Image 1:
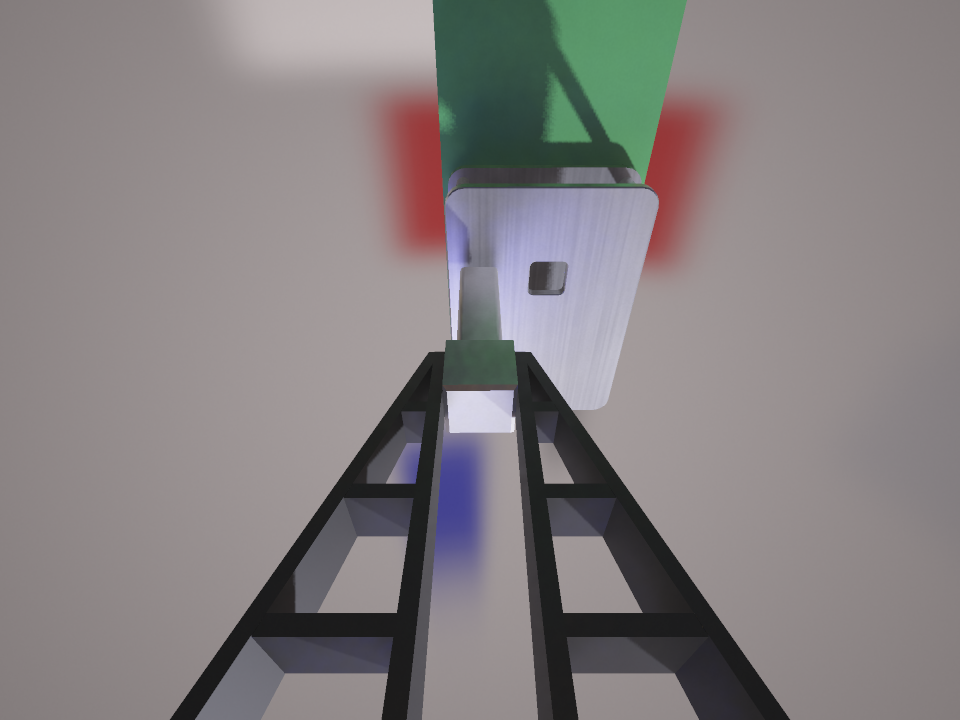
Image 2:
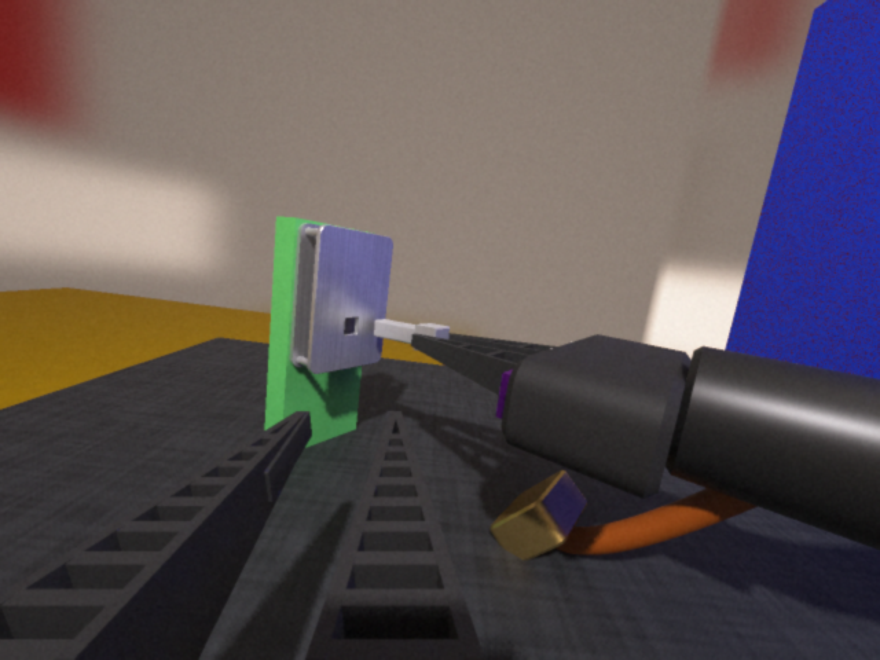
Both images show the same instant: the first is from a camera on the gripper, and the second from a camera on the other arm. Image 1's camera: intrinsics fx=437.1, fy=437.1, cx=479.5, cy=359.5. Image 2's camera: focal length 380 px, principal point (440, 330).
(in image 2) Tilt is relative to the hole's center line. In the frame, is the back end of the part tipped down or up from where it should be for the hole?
up
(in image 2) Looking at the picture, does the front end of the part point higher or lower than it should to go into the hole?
lower
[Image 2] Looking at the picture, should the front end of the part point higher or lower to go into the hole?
higher
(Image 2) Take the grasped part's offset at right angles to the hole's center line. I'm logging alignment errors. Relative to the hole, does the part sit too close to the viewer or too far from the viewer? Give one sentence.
It sits too far from the viewer.
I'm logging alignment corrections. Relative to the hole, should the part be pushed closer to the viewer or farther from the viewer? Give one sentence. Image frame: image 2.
It should be pushed closer to the viewer.
